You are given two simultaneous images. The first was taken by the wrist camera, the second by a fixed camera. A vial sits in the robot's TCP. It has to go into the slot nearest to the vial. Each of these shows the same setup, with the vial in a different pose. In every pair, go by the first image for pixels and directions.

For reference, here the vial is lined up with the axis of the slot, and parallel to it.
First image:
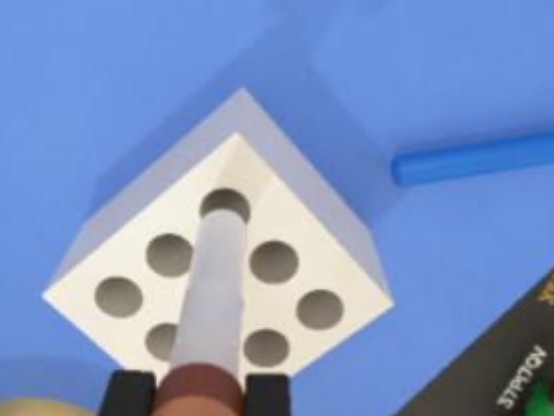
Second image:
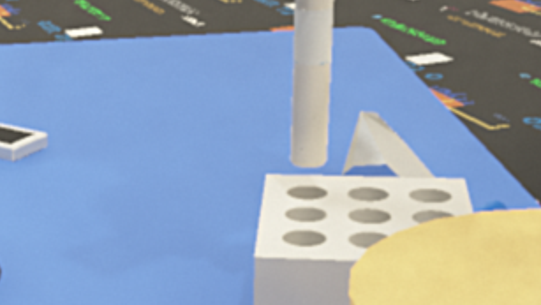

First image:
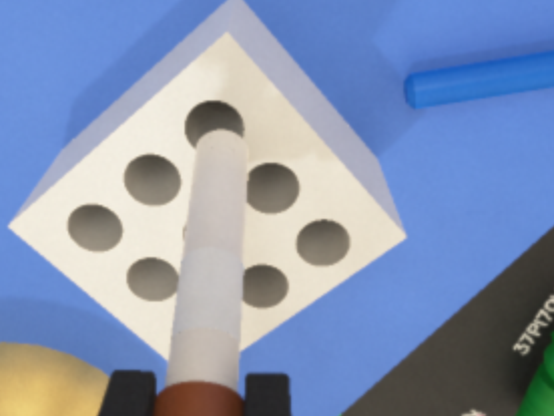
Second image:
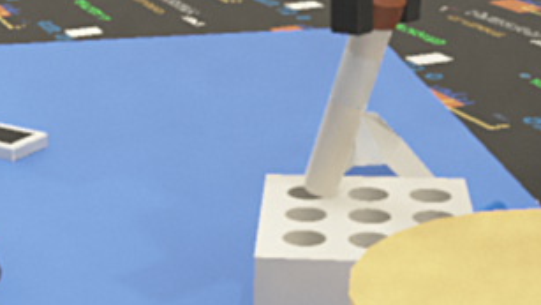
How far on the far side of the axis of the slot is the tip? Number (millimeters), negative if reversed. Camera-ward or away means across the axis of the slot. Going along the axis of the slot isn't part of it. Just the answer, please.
3.5
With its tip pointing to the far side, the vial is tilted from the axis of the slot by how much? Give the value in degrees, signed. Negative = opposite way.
-18
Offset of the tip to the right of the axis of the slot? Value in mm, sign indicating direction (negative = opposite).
2.7
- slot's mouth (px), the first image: (214, 129)
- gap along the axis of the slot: 2.4 mm

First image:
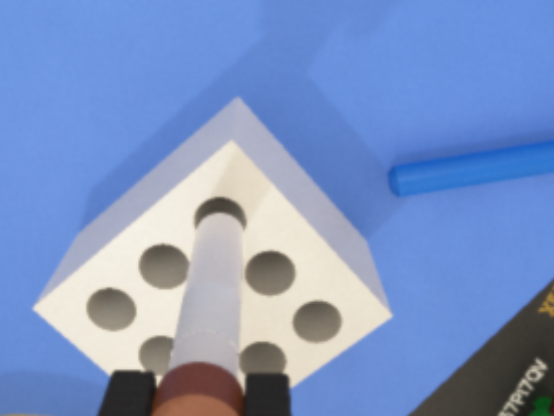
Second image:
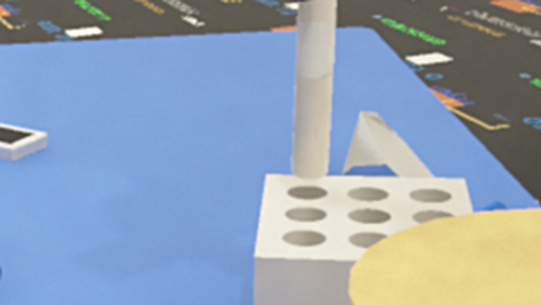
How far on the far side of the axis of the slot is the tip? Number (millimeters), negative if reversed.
0.3
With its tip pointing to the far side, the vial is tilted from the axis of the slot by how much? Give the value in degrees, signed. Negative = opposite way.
0
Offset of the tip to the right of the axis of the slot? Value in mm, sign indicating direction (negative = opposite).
0.5
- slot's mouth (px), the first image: (220, 221)
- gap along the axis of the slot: 7.1 mm
